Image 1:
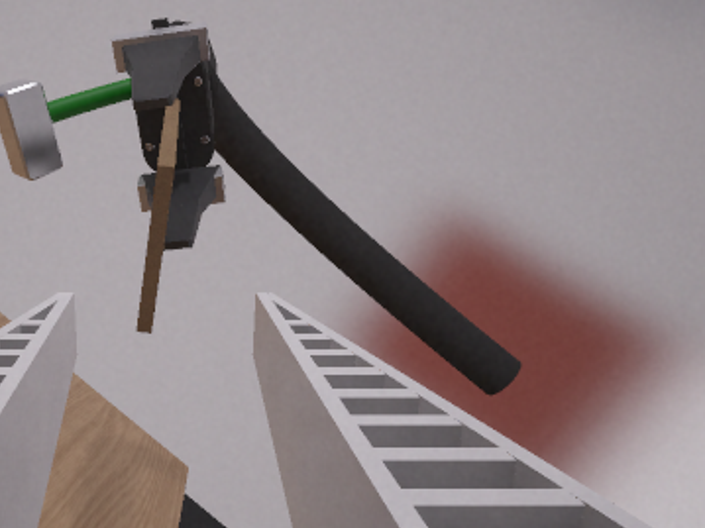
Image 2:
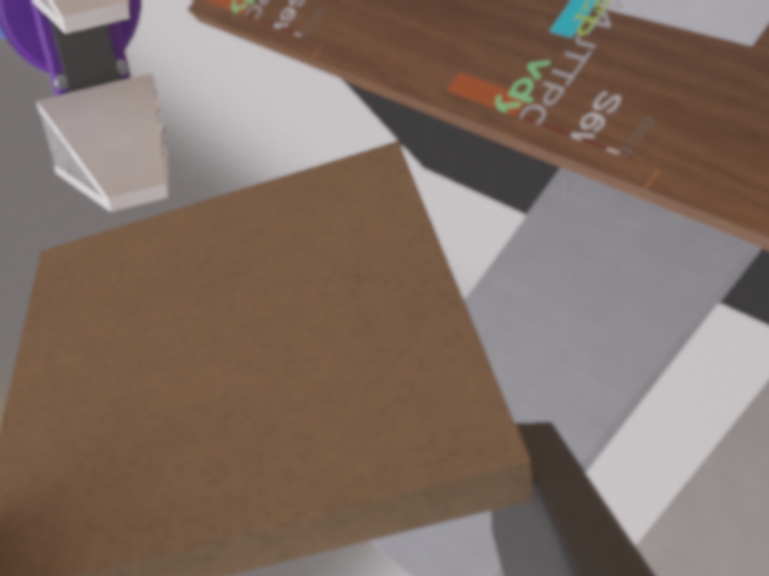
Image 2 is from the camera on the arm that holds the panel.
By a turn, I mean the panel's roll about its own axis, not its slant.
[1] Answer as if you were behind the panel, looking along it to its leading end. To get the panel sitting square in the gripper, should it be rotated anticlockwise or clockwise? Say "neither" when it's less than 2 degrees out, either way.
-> clockwise
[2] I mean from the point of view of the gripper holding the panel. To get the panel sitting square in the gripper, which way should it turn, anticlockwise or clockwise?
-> clockwise
